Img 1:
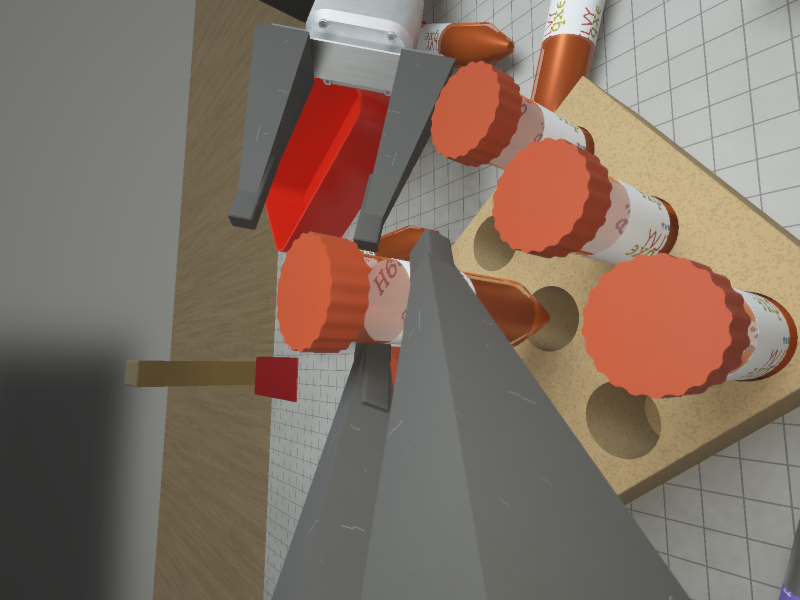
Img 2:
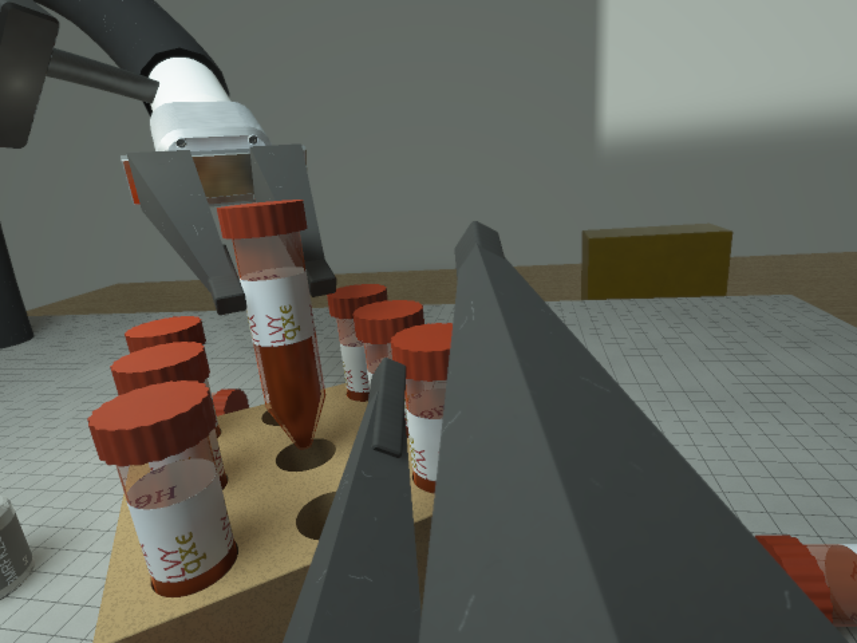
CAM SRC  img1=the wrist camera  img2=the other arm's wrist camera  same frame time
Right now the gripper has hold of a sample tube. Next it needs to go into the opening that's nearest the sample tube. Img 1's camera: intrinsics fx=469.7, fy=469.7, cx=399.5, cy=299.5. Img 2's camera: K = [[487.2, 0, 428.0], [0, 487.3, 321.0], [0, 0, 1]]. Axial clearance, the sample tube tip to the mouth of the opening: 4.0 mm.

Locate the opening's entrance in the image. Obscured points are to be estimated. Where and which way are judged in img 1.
(549,318)

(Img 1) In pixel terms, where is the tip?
(543,318)

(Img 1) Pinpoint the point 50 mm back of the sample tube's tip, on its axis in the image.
(449,307)

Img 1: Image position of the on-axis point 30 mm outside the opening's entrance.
(498,313)

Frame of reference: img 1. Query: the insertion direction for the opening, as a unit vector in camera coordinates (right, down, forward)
[0.79, 0.09, 0.61]

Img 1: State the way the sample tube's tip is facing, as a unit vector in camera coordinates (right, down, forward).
[0.79, 0.09, 0.61]

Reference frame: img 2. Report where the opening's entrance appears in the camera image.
(306,454)

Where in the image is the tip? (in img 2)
(304,445)

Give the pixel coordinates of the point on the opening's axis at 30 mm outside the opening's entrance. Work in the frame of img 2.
(294,391)

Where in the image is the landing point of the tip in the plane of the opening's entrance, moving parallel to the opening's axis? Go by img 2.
(306,454)

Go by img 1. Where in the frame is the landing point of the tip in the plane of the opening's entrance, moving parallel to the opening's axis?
(549,318)

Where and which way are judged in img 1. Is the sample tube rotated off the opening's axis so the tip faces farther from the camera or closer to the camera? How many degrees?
0.0°
